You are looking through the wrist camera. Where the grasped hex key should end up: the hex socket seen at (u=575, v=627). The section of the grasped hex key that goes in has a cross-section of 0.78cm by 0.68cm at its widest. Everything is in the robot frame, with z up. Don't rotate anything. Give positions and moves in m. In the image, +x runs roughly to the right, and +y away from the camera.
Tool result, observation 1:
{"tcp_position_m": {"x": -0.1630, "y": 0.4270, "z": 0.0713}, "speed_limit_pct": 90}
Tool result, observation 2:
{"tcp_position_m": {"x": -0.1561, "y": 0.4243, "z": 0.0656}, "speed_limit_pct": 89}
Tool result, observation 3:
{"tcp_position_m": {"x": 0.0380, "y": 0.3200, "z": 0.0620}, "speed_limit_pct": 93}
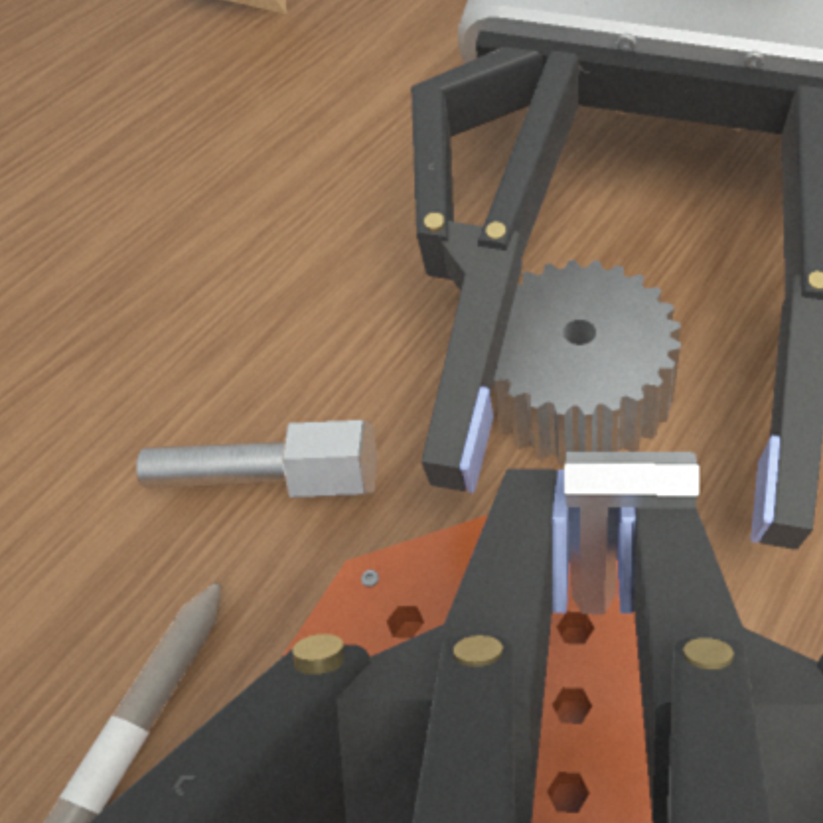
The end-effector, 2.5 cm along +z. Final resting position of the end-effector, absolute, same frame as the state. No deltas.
{"x": 0.0380, "y": 0.3200, "z": 0.0870}

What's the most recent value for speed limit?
93%

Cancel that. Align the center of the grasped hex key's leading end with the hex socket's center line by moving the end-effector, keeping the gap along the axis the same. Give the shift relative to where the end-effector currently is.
{"x": -0.0041, "y": 0.0103, "z": 0.0000}
